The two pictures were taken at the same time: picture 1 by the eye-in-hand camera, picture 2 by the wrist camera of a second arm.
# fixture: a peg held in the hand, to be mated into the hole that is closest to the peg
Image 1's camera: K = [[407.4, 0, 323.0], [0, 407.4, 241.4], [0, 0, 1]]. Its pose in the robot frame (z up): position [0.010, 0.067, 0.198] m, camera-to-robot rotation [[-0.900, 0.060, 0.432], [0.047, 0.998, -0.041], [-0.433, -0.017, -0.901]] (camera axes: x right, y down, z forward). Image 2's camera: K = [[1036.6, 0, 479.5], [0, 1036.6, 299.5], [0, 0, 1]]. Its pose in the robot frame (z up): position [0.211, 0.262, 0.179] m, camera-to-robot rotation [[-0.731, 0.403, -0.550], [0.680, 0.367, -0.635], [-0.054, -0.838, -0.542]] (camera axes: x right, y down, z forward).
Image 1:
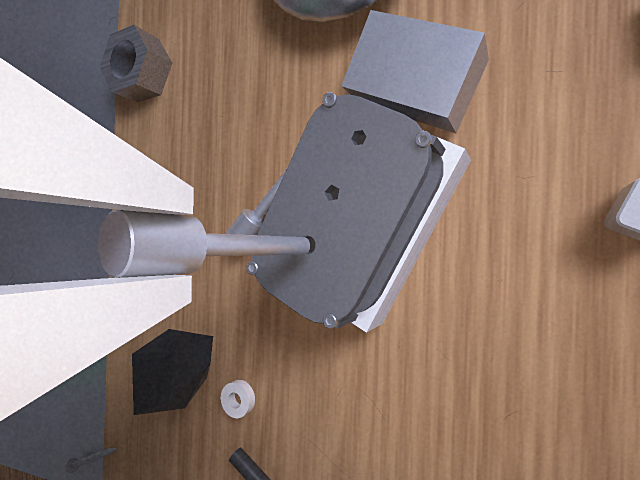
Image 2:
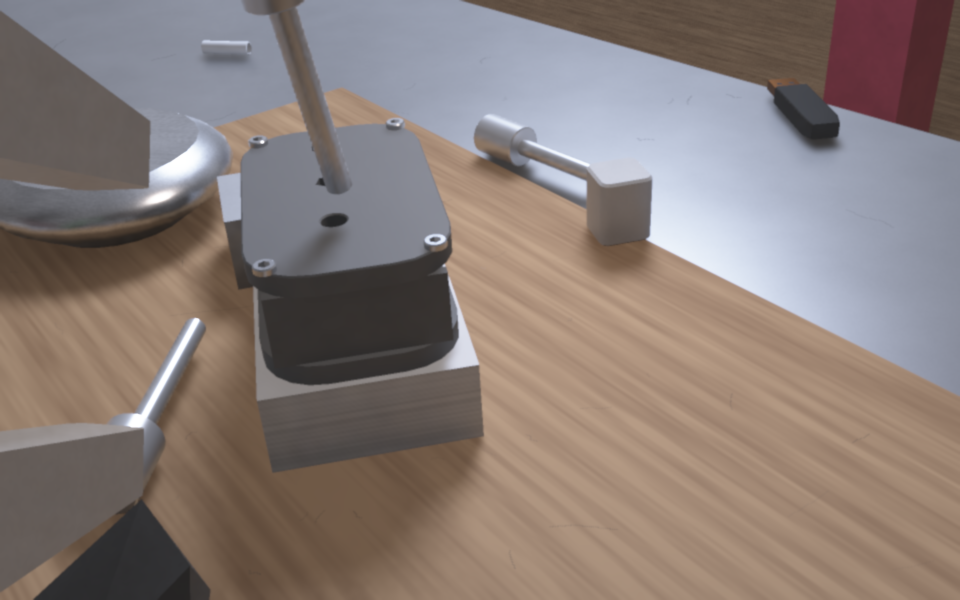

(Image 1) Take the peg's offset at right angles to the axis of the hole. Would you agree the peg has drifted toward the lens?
Yes
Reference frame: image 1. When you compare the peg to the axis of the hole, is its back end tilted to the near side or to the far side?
Far side
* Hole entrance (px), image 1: [307, 245]
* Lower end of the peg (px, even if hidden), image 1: [304, 245]
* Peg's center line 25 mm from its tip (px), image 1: [256, 245]
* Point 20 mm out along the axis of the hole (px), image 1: [280, 244]
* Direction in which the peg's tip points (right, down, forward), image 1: [0.58, 0.01, 0.81]
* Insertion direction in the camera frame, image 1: [0.43, 0.02, 0.90]
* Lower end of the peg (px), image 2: [340, 188]
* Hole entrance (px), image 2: [333, 220]
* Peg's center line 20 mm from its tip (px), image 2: [317, 119]
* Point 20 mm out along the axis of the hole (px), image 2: [323, 147]
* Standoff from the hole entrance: 8 mm
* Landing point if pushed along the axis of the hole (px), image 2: [344, 216]
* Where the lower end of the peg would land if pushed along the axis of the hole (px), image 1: [313, 246]
